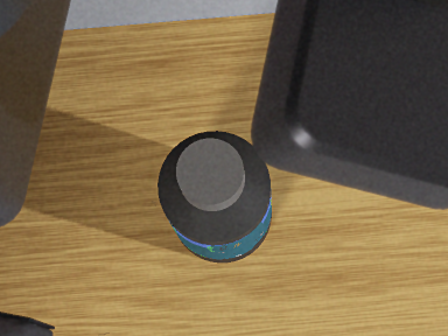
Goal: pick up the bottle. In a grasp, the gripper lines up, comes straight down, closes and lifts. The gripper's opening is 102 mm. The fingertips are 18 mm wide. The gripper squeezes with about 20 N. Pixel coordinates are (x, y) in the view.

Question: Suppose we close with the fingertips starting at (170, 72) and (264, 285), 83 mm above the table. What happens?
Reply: It's held firmly, and lifts cleanly.
